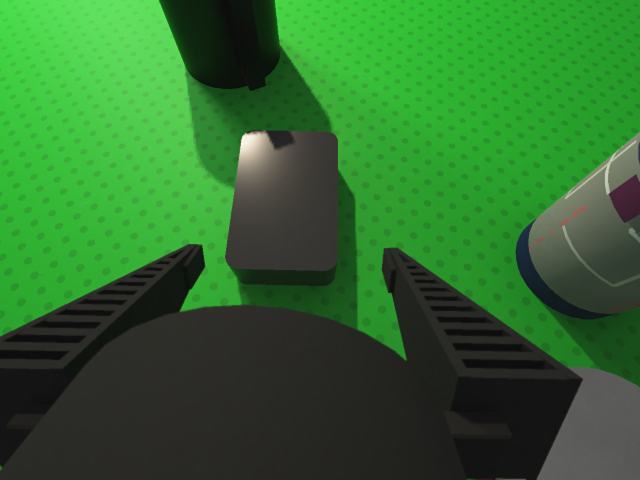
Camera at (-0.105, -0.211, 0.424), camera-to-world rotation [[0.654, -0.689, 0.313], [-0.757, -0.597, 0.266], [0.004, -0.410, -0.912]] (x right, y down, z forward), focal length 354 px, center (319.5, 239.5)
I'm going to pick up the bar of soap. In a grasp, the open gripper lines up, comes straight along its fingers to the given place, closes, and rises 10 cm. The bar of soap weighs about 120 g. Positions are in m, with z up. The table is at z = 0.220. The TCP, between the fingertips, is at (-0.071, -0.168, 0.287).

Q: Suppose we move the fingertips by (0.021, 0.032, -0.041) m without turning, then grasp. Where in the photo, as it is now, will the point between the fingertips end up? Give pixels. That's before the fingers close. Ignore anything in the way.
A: (281, 222)

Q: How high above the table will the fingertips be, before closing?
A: 0.027 m

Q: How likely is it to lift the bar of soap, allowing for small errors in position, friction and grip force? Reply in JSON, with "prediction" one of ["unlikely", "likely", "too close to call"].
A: {"prediction": "likely"}
